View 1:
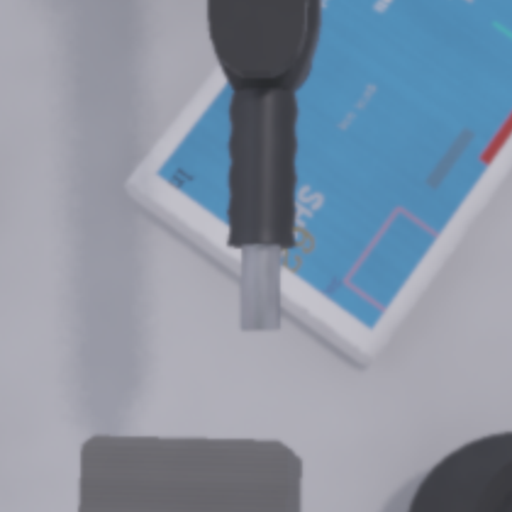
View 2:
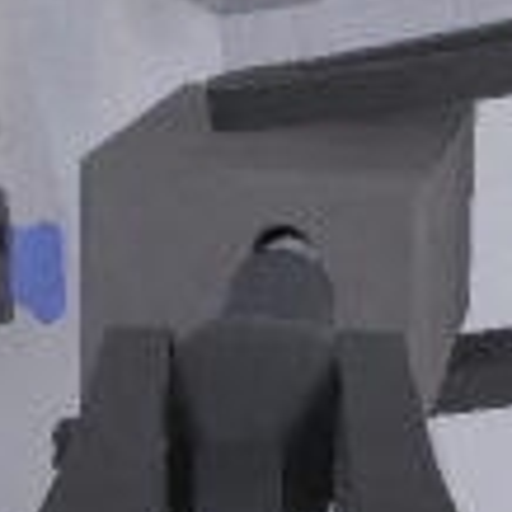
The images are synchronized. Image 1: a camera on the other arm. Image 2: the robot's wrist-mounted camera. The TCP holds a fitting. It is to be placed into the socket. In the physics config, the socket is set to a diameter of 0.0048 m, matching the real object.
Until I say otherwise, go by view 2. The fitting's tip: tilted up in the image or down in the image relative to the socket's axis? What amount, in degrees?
Up, 0.1°
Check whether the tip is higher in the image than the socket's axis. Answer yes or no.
Yes
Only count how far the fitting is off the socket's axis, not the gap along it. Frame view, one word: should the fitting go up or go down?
down
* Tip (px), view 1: (260, 330)
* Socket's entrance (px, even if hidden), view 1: (234, 443)
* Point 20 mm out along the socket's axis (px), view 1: (239, 260)
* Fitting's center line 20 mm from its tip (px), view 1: (263, 138)
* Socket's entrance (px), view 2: (282, 256)
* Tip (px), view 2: (288, 266)
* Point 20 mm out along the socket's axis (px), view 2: (223, 332)
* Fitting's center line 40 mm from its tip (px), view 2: (242, 475)
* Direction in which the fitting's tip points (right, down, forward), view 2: [0.04, -0.15, 0.99]
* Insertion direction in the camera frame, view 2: [0.18, -0.15, 0.97]
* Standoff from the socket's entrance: 11.9 mm
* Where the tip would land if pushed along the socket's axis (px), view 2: (319, 224)
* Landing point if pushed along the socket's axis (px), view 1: (256, 443)
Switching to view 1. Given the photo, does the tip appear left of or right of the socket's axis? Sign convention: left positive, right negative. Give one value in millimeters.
-2.4
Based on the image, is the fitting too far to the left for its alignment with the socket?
No
